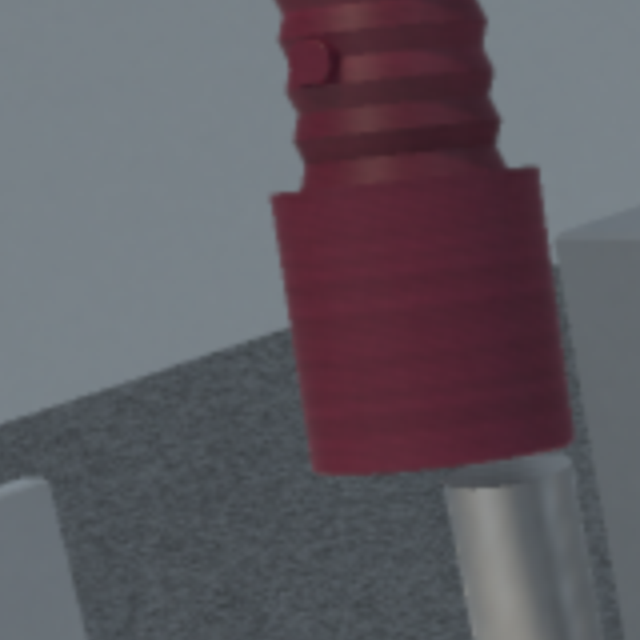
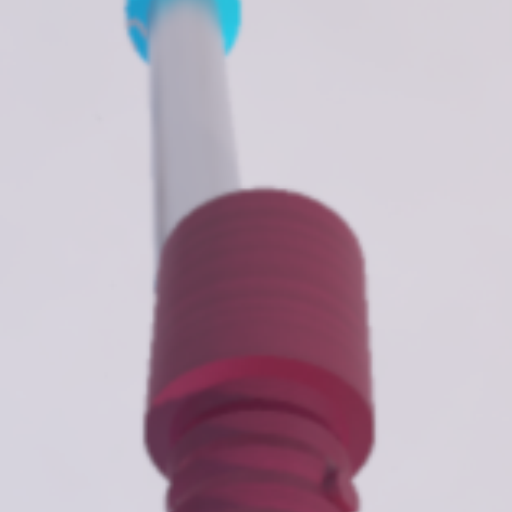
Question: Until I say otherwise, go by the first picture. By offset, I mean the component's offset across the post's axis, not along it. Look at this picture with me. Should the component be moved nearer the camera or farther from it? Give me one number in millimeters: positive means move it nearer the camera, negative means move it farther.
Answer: -4.6 mm
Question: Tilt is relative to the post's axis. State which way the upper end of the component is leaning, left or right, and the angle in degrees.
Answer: Right, 2.8 degrees
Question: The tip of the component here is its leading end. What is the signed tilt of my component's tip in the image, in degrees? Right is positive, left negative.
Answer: -2.8°
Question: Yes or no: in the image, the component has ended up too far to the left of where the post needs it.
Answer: Yes
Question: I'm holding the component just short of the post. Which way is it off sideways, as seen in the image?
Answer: Left.
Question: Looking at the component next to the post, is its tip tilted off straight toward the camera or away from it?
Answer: Its tip is tilted off toward the camera.
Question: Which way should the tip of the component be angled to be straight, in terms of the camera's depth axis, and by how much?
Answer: Away from the camera, 7.9°
